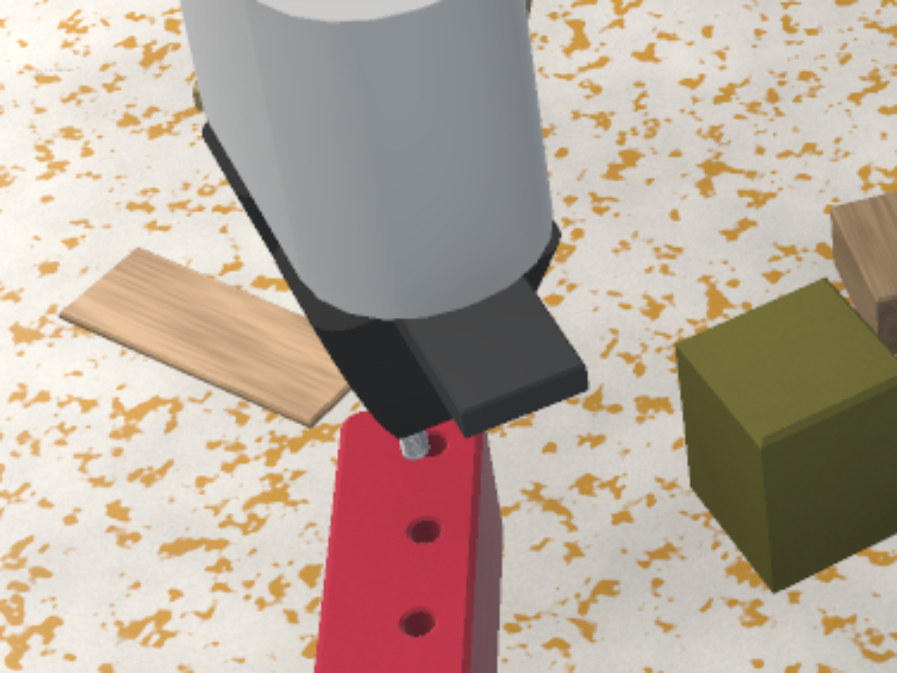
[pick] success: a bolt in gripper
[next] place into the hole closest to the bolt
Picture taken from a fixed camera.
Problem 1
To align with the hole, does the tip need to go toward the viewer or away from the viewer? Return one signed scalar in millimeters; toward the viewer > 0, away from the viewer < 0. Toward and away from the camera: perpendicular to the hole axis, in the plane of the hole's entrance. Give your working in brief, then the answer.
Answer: Tip at [415, 450], hole at [431, 443]
Gap along the axis ≈ 1.2 mm
Pushed straight in, it lands at [416, 455]
Its miss has a component of 8.1 px toward the viewer
Scale that way ≈ 3.86 px/mm
Offset = 8.1 / 3.86 = 2.1 mm
Final answer: -2.1
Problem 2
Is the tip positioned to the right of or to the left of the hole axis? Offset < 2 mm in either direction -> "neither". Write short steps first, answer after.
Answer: Tip at [415, 450], hole at [431, 443]
Gap along the axis ≈ 1.2 mm
Pushed straight in, it lands at [416, 455]
Its miss has a component of 16.9 px to the left
Scale that way ≈ 5.61 px/mm
Offset = 16.9 / 5.61 = 3.0 mm
Final answer: Left
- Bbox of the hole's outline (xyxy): [416, 432, 446, 454]
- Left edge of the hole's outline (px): [416, 446]
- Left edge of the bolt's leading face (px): [402, 453]
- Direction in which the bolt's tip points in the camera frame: [0.01, 0.80, 0.60]
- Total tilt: 0°
